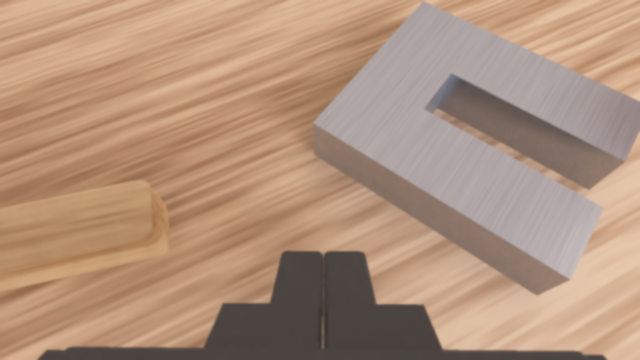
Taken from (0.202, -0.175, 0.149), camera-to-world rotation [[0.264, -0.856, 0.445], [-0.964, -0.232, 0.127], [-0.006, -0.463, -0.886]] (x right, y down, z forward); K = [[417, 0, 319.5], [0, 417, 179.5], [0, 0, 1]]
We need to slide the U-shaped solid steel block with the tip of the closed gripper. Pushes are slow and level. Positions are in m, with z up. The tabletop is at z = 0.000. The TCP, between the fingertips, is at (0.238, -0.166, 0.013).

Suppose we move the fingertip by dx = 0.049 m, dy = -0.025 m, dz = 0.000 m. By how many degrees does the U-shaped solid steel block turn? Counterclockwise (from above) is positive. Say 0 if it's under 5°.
0
